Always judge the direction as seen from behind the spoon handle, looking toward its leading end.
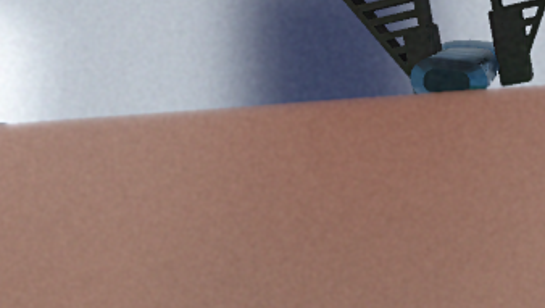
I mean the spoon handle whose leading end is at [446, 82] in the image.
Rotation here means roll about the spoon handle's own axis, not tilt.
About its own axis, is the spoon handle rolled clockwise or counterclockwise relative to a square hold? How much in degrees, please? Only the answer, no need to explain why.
19° counterclockwise
